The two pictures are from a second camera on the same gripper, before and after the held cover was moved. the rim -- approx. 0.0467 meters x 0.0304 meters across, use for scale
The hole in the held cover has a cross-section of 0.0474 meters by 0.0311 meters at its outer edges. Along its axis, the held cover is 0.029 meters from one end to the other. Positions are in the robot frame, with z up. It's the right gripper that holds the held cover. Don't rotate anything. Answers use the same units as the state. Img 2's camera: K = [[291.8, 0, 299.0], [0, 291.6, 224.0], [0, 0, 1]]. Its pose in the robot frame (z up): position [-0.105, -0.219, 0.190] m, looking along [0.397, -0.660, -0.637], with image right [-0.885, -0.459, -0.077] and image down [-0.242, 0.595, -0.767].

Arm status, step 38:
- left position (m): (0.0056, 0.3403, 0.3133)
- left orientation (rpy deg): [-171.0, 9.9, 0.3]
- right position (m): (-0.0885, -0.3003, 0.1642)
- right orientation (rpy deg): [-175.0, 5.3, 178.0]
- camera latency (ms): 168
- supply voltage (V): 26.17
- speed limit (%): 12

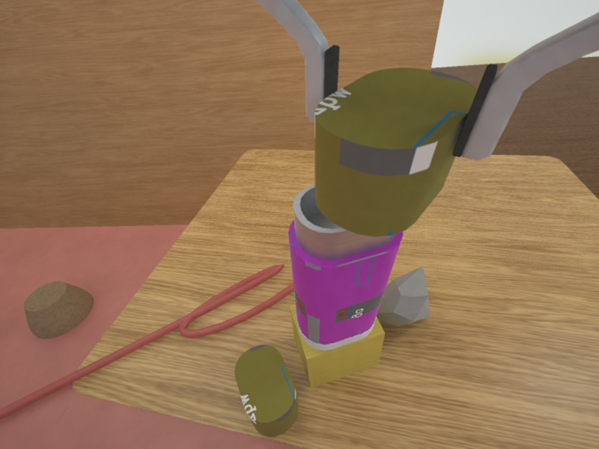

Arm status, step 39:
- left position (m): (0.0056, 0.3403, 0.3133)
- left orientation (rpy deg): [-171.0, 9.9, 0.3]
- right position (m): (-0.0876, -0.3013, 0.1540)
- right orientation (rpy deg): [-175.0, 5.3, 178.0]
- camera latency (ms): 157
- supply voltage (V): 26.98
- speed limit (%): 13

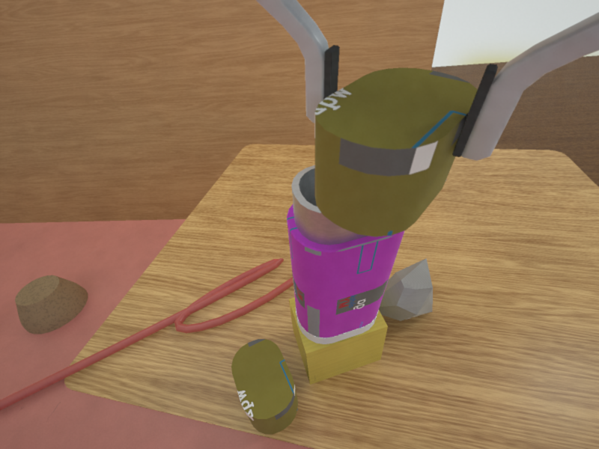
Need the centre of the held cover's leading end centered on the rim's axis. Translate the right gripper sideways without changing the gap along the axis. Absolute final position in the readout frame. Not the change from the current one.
(-0.0745, -0.3095, 0.1559)
